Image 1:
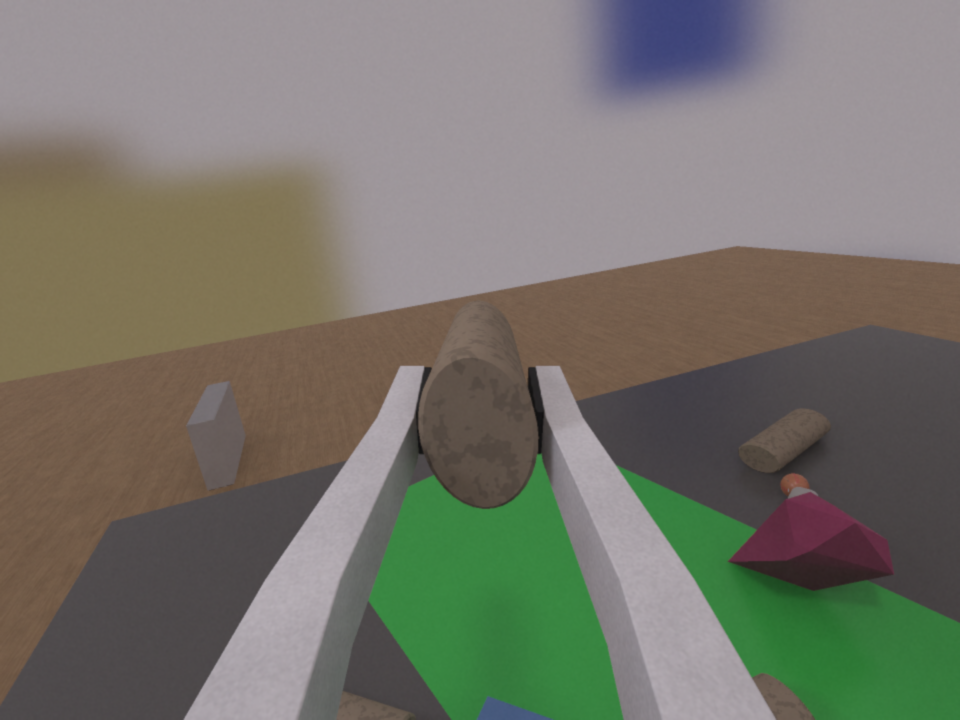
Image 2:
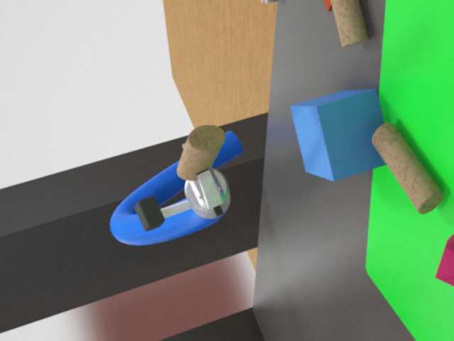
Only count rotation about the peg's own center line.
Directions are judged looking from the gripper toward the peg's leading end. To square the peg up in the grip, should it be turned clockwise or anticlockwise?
Clockwise
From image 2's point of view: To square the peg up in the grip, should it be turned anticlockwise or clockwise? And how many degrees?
Anticlockwise, 10 degrees
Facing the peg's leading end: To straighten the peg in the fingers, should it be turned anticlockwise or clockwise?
Anticlockwise
